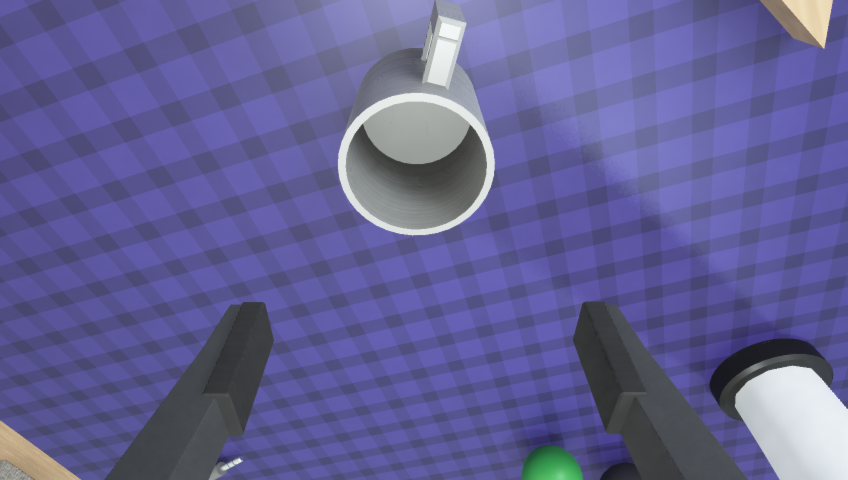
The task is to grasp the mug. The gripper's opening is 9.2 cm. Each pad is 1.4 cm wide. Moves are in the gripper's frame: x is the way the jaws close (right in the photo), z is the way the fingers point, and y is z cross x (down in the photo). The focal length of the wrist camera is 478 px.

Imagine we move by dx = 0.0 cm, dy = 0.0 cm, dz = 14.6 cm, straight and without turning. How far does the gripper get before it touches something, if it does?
All the way

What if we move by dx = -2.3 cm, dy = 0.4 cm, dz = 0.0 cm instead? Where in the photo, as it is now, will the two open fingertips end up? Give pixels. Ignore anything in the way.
(196, 330) and (500, 329)

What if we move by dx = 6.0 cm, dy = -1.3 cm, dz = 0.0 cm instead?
(474, 288) and (793, 288)

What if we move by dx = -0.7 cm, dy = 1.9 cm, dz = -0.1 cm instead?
(259, 367) and (545, 367)
